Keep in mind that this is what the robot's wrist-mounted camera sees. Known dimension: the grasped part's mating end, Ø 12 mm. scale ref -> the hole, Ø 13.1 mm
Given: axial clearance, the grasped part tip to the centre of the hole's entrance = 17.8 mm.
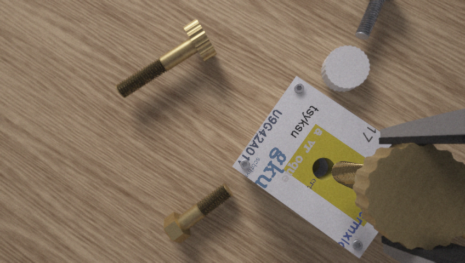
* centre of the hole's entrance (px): (323, 168)
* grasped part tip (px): (342, 172)
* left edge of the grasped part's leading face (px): (331, 172)
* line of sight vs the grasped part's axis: 15 degrees
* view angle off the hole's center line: 12 degrees
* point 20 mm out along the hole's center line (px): (331, 171)
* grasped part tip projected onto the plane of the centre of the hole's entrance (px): (334, 169)
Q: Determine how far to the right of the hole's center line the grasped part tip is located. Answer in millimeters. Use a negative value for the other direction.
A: +6.0
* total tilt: 0 degrees
